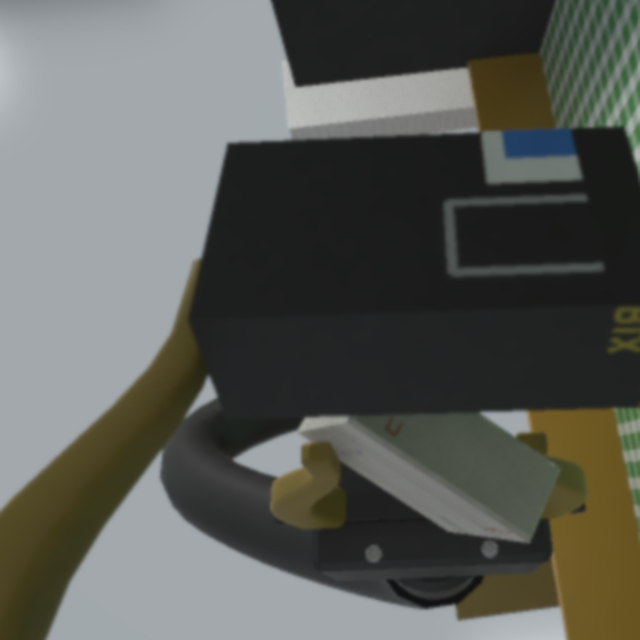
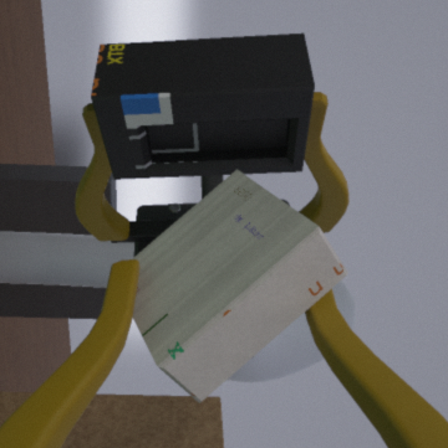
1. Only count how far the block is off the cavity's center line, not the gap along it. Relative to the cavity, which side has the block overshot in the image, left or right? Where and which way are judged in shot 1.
Right

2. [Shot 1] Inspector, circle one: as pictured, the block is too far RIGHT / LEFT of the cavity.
Right

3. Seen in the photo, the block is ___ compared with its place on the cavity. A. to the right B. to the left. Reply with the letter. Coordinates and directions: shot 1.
A

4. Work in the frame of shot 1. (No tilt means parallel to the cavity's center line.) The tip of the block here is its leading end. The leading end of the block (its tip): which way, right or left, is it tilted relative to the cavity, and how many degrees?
Right, 24°

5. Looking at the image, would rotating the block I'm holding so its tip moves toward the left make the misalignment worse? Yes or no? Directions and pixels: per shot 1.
No

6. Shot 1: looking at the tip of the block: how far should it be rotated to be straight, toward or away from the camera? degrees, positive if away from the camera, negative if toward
+27°
